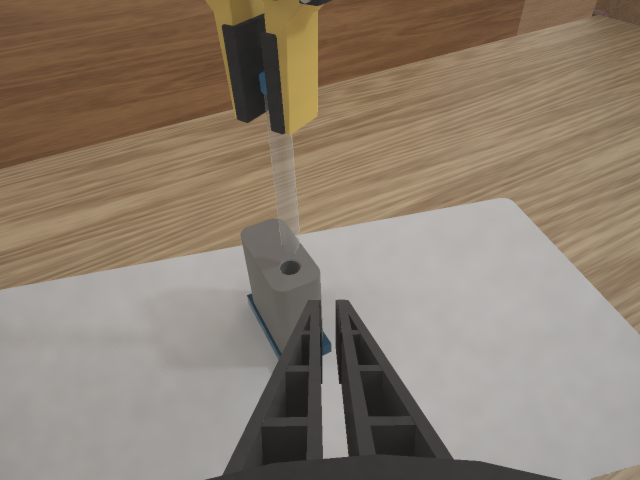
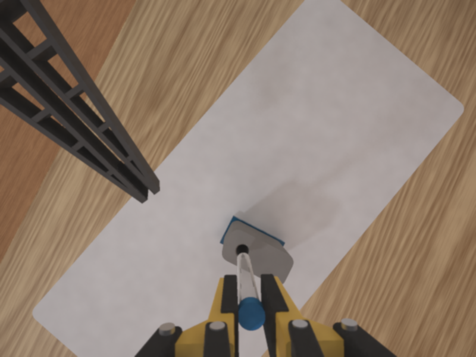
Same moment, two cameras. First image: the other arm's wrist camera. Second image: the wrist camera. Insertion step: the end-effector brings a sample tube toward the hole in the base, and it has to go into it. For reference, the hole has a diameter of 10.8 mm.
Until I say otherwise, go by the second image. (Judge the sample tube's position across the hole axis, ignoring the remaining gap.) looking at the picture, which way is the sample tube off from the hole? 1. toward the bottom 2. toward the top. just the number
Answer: 1

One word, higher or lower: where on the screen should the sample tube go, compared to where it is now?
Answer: higher

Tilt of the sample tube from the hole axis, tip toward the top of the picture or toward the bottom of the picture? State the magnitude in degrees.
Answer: 0°

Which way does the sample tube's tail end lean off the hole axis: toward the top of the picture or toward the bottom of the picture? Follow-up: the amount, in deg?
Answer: 0°

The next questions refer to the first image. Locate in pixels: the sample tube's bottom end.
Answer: (292, 255)

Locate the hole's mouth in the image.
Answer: (289, 266)

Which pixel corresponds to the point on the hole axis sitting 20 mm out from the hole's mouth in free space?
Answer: (286, 238)

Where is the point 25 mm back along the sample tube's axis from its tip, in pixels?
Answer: (288, 218)

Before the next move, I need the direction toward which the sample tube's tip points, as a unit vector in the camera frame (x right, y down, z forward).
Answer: [0.03, 0.75, 0.66]

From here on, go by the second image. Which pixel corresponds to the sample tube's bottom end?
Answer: (242, 256)

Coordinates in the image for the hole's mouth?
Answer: (242, 251)

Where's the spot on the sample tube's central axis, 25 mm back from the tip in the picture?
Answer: (244, 265)

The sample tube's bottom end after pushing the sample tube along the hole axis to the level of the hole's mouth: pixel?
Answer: (242, 254)

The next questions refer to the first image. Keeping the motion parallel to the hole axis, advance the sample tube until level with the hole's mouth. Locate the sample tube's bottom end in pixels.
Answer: (292, 263)

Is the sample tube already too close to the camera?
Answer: No
